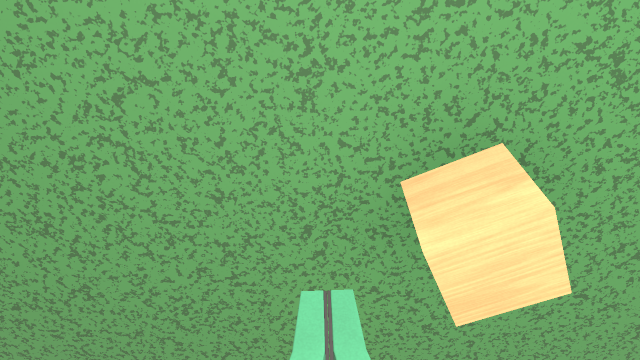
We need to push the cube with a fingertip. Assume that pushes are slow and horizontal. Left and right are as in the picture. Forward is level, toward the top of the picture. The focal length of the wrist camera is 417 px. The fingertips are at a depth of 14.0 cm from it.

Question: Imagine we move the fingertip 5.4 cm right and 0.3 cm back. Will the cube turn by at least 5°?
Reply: Yes
